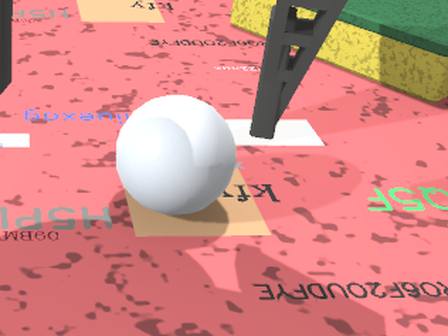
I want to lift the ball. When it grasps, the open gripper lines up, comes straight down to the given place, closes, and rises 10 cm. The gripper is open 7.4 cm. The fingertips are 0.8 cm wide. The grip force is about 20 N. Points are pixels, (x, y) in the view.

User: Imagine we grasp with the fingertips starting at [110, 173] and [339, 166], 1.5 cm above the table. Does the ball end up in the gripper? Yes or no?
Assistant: Yes
